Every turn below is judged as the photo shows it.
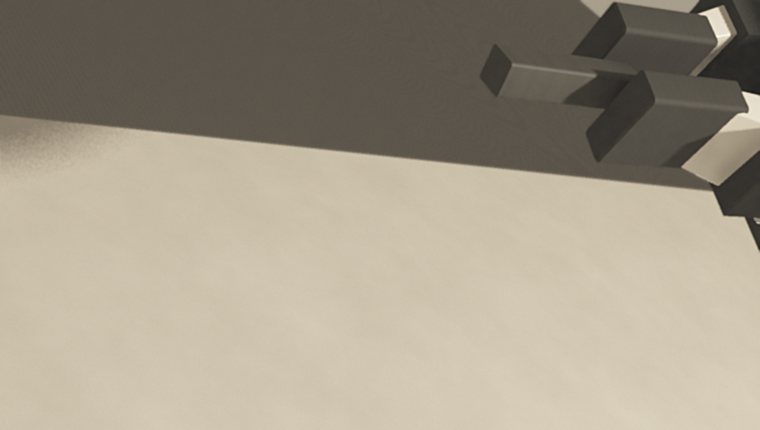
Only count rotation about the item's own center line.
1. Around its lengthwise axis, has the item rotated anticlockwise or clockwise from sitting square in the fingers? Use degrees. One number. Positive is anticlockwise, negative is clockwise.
20
